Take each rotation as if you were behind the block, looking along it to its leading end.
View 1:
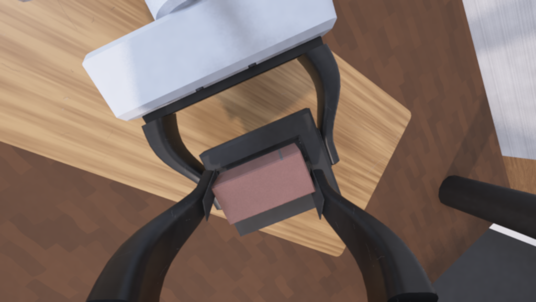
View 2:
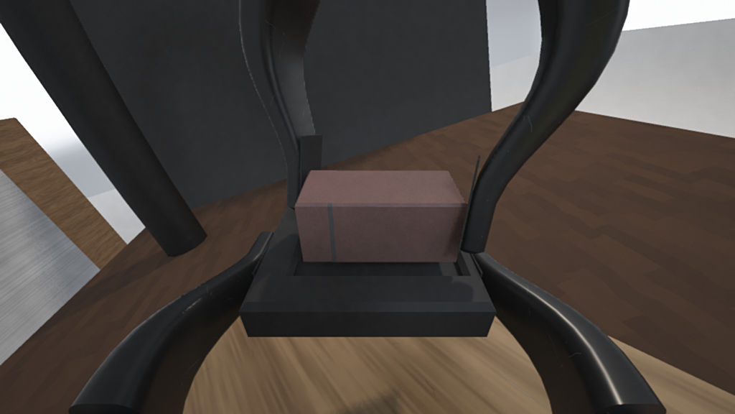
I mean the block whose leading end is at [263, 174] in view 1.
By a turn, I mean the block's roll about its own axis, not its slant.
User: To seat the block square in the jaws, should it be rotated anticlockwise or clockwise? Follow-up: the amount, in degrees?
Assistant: clockwise, 23 deg
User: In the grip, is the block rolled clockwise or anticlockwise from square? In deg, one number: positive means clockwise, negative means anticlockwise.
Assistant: -23
